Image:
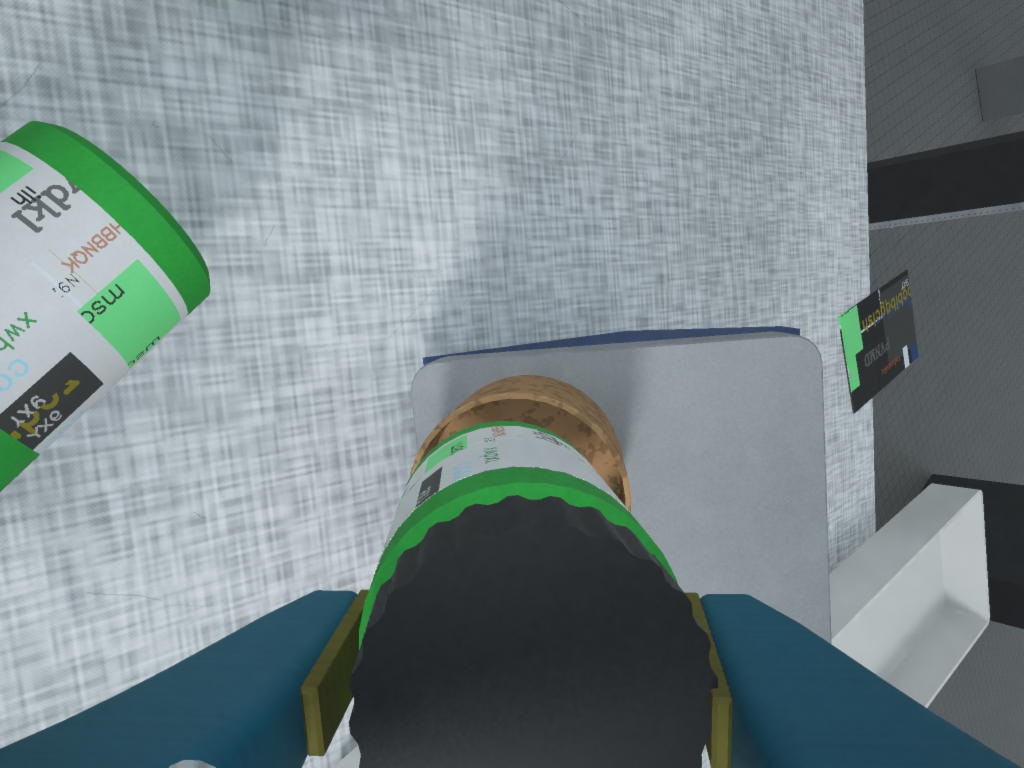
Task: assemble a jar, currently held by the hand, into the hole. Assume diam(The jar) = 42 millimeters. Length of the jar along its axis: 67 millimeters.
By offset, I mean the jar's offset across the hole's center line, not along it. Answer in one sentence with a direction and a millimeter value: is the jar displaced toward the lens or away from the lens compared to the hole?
It is displaced 1 mm away from the lens.
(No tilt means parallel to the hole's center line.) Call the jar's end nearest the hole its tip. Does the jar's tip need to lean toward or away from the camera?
It needs to lean toward the camera.
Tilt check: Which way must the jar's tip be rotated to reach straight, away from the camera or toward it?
The tip must be rotated 4.2° toward the camera.
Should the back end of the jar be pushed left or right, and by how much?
Left, 8.6°
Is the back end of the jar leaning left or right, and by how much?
Right, 8.6°
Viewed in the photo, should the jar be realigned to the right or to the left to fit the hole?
Right
